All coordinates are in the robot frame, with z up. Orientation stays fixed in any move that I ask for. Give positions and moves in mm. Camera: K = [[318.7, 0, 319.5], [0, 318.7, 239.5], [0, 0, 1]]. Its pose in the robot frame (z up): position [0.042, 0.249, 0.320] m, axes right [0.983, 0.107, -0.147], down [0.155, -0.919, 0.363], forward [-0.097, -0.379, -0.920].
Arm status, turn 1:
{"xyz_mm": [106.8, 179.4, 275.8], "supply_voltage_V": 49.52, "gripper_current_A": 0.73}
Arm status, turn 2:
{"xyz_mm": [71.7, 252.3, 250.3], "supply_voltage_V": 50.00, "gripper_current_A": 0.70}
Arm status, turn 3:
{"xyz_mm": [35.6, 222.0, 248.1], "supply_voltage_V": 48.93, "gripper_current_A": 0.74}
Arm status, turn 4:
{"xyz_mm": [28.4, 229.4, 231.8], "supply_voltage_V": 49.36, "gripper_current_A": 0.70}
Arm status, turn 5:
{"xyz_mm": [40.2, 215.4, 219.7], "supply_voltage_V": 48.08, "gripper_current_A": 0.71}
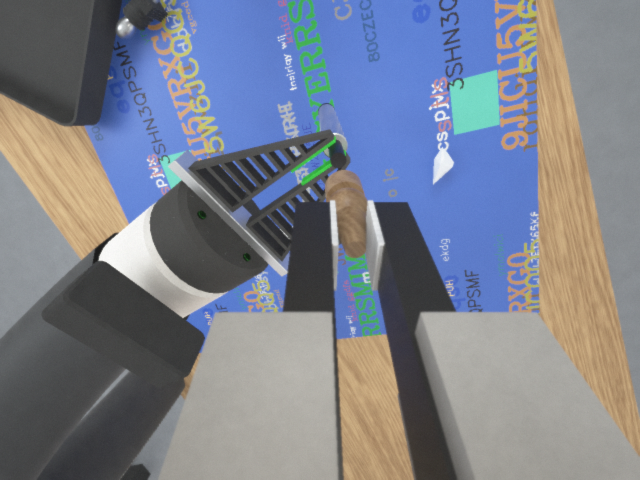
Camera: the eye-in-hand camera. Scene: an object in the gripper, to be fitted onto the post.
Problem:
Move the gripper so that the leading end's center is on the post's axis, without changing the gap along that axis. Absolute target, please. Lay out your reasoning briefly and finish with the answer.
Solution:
Now at [40.2, 215.4, 219.7]
Move by [-0.7, 3.7, 0.7]
x: 40.2 - 0.7 = 39.5
y: 215.4 + 3.7 = 219.1
z: 219.7 + 0.7 = 220.4
Answer: [39.5, 219.1, 220.4]

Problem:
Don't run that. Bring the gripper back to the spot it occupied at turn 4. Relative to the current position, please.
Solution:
[-11.8, 14.0, 12.1]

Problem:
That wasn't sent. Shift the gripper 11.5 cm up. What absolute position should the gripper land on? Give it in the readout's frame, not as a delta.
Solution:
[40.2, 215.4, 334.7]
